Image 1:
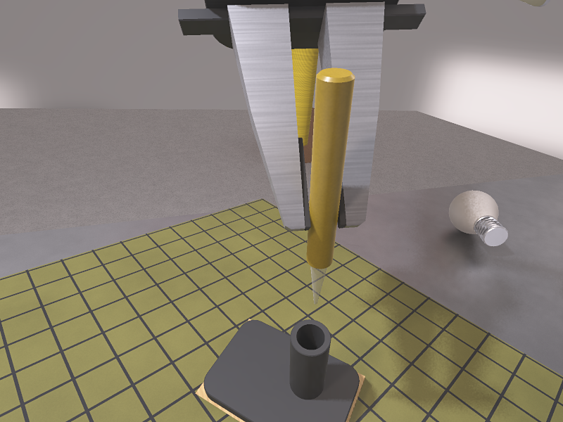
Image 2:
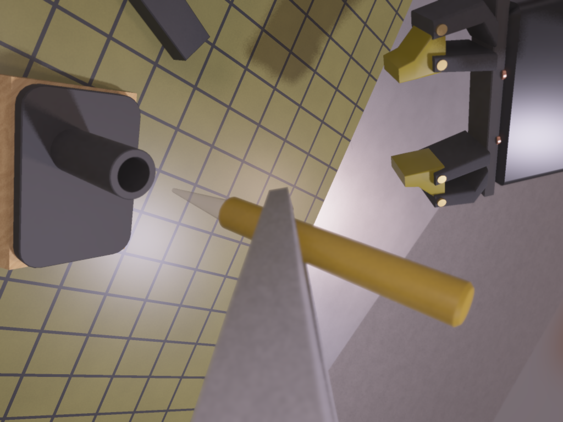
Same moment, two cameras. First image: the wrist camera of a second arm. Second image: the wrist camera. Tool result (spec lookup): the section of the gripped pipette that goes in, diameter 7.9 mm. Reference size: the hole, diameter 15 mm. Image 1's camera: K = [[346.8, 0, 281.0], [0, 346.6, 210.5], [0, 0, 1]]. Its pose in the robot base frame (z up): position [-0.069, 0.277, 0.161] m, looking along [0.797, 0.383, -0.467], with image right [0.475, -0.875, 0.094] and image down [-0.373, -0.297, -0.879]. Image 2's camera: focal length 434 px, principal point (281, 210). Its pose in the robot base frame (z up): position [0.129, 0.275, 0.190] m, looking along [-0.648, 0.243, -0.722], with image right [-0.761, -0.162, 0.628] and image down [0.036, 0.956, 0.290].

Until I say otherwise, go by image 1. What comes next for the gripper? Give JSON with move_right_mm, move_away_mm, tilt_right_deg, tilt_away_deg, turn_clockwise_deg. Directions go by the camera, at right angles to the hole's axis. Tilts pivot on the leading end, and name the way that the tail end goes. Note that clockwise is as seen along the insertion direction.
{"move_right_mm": -1.1, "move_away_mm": -1.1, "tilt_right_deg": 0, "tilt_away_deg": 0, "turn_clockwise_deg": 0}

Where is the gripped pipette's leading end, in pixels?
(315, 303)

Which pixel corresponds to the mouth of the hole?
(310, 336)

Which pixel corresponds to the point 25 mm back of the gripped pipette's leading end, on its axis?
(318, 267)

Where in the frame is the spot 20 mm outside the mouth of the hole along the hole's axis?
(312, 313)

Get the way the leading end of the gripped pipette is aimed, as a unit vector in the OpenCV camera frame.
[0.01, 0.78, 0.62]

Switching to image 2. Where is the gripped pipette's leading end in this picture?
(173, 190)

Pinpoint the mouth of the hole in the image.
(134, 174)

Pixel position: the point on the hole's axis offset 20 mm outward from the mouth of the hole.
(164, 186)

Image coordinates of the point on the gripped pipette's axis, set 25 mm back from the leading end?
(220, 208)

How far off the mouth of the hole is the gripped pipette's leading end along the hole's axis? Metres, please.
0.0274 m

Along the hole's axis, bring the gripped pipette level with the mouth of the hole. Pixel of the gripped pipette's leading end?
(131, 173)

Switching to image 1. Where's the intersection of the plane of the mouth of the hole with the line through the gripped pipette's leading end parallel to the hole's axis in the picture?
(312, 335)
